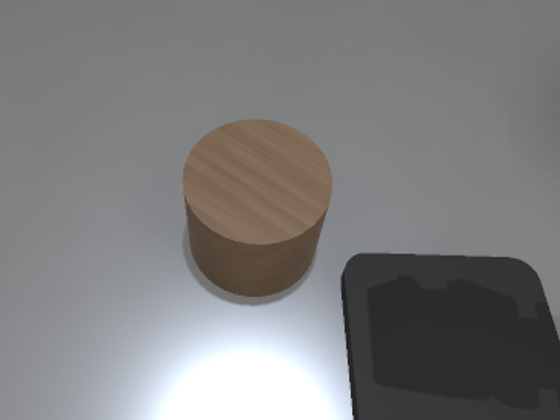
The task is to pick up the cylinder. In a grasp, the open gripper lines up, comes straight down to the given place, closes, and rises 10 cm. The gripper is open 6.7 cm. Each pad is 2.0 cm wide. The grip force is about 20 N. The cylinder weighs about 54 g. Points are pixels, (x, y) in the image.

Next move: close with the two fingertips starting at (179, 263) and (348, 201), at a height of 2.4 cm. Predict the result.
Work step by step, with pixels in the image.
Way in: clear.
The fingers overlap it by 2.0 cm from their tips.
Width at the pads: 5.0 cm
Once gripped, the pads press on it about 5° from head-on.
Weight: about 54 g
Center of mass: (254, 208), 1.1 cm horizontally from the middle of where it's gripped
The pads can hold that.
Answer: It's held firmly, and lifts cleanly.
